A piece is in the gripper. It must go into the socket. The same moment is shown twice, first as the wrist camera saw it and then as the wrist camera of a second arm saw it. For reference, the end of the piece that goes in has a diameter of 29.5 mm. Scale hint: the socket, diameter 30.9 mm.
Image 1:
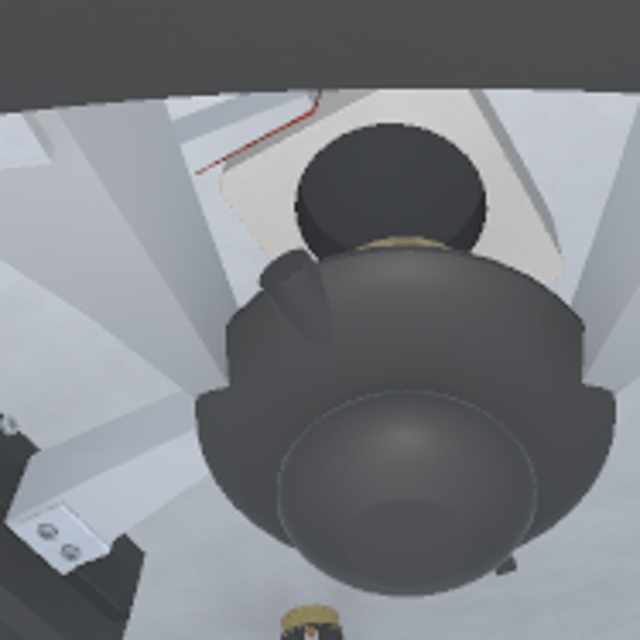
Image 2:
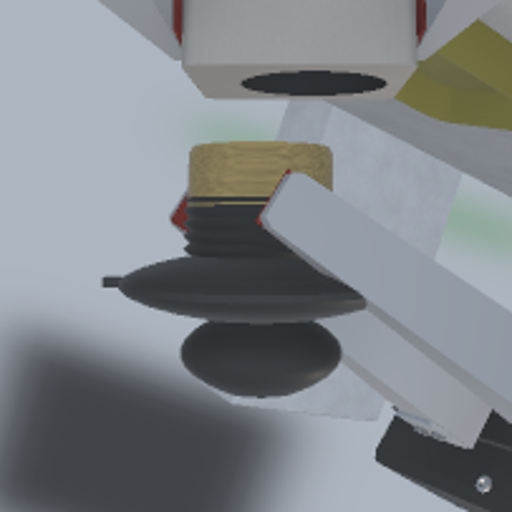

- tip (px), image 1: (404, 313)
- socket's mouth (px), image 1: (390, 209)
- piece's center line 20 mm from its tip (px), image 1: (405, 393)
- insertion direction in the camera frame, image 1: [0.00, -0.74, 0.67]
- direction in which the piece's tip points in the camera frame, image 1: [0.00, -0.74, 0.67]
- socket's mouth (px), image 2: (314, 84)
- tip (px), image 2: (261, 147)
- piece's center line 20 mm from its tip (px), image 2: (260, 246)
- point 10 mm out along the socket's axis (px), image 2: (314, 131)
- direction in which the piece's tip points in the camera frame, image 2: [0.00, -1.00, 0.07]
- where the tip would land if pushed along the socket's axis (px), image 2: (261, 81)
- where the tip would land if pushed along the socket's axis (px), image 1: (404, 268)
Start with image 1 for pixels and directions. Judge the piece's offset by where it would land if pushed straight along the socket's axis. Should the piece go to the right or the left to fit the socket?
It should go to the left.
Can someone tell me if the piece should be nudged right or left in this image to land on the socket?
It should be nudged left.
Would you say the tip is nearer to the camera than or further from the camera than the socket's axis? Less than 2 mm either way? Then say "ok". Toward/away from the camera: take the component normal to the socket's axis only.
further
